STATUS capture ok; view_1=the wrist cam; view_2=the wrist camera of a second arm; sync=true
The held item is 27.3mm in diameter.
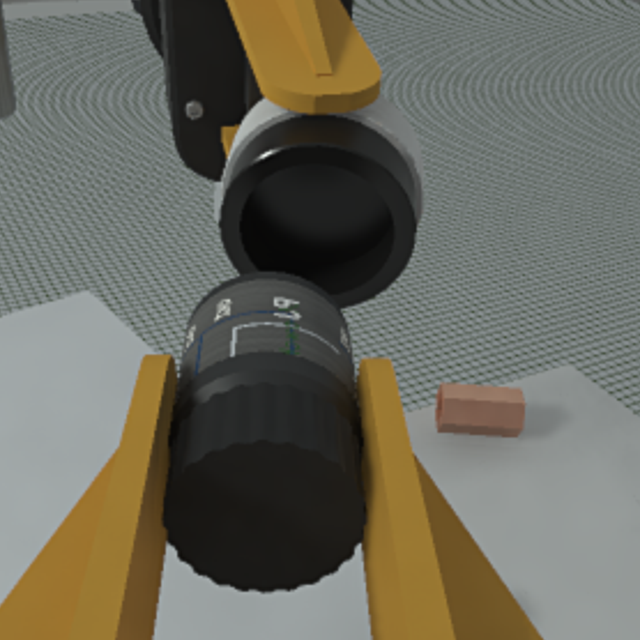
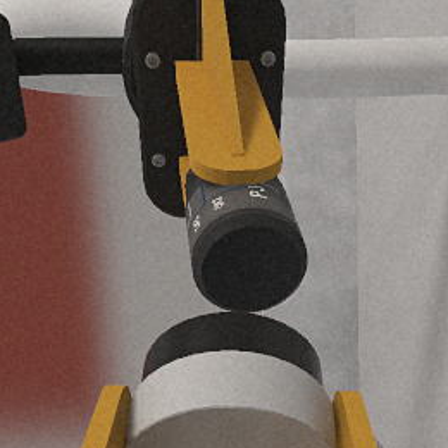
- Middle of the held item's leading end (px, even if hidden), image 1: [267, 338]
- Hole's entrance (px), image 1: [316, 233]
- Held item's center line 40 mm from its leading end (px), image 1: [264, 501]
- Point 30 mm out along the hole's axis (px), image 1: [301, 333]
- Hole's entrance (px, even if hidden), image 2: [232, 375]
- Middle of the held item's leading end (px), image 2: [251, 270]
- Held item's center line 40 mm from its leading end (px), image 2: [232, 191]
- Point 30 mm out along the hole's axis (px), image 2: [235, 282]
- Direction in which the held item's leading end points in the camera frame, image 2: [0.12, 0.65, -0.75]
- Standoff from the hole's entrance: 27.5 mm
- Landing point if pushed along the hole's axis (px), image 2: [251, 357]
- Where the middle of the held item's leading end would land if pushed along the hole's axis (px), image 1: [285, 247]
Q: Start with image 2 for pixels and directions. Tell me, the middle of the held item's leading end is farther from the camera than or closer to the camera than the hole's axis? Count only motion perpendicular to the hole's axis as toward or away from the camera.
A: Closer
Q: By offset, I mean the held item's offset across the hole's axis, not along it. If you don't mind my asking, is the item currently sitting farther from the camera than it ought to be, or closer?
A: closer
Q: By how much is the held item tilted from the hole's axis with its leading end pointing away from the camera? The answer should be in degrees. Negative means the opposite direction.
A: -6
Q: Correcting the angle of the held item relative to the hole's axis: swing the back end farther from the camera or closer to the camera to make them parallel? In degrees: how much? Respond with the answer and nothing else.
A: Closer, 6°
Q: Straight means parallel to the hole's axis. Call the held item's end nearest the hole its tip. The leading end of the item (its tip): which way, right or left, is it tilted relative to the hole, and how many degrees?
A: Right, 8°
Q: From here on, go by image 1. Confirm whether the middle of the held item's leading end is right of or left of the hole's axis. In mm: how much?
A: Left, 5.3 mm
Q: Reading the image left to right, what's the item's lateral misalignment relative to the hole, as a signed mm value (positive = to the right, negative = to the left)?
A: -5.3 mm
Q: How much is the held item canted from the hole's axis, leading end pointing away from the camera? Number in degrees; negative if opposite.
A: 8
